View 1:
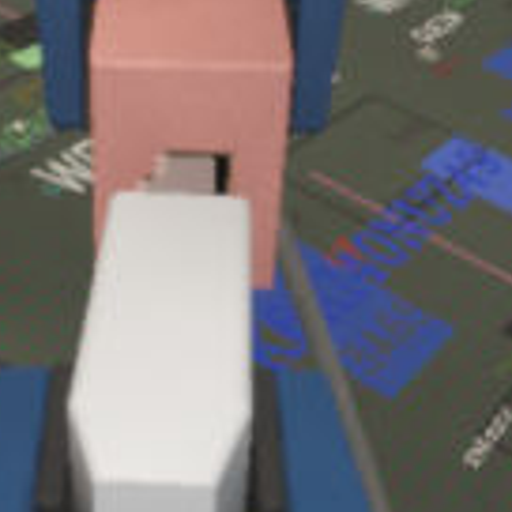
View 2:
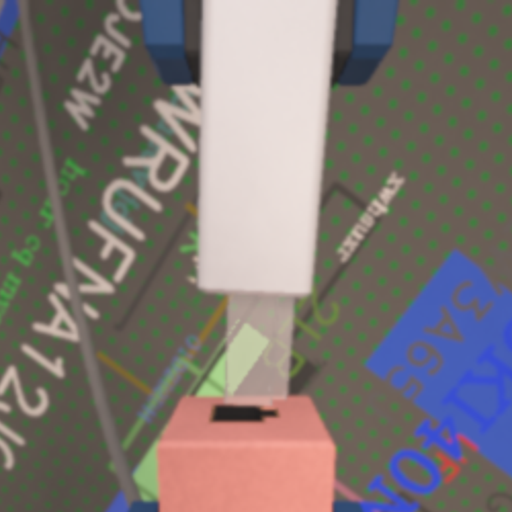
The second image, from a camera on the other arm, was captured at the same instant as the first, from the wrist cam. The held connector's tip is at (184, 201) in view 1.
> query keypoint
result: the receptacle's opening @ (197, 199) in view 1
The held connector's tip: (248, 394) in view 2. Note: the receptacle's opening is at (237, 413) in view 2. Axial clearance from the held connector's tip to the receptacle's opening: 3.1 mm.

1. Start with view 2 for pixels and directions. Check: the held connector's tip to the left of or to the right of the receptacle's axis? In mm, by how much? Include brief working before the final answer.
Tip at (248, 394), receptacle at (237, 413)
Gap along the axis ≈ 3.1 mm
Pushed straight in, it lands at (248, 415)
Its miss has a component of 10.6 px to the right
Scale that way ≈ 6.73 px/mm
Offset = 10.6 / 6.73 = 1.6 mm
=> right, 1.6 mm

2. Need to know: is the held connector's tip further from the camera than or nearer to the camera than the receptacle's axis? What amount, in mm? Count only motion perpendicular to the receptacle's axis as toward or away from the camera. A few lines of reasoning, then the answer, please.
View 2: tip at (248, 394), receptacle at (237, 413)
View 1: tip at (184, 201), receptacle at (197, 199)
Let g be the gap along the axis, d the offset away from view 2's camera, and s the offset to the right in view 2
s ≈ 1.6 mm
In view 2 it looks 2.6 mm out along the axis: 0.98 g + 0.21 d = 2.6
In view 1 it looks 0.2 mm out along the axis: 0.54 g + 0.84 d - 0.04 s = 0.2
Solving: g = 3.0 mm, d = -1.6 mm
=> nearer, 1.6 mm

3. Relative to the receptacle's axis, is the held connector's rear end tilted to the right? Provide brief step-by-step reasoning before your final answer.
Tip at (248, 394)
30 mm back along its center line: (260, 163)
If it were straight, that would be at (248, 165)
The difference has a component of 11.4 px to the right
At about 7.8 px/mm, that's 11.4 / 7.8 = 1.5 mm
Its rear end leans asin(1.5 / 30) = 3° that way, so its tip points to the left
=> yes

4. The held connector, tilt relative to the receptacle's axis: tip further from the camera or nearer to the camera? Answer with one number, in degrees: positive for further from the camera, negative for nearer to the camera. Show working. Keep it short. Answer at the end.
If it were straight, the held connector would be seen about 79° from end-on
It's seen about 75° from end-on
Its rear end leans 79 - 75 = 4° nearer to the camera, so its tip points further from the camera
=> 4
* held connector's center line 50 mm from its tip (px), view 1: (157, 494)
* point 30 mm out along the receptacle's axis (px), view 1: (201, 364)
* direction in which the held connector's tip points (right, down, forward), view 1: [0.05, -0.58, 0.82]
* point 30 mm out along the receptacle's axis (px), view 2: (236, 192)
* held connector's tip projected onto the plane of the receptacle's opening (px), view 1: (184, 186)
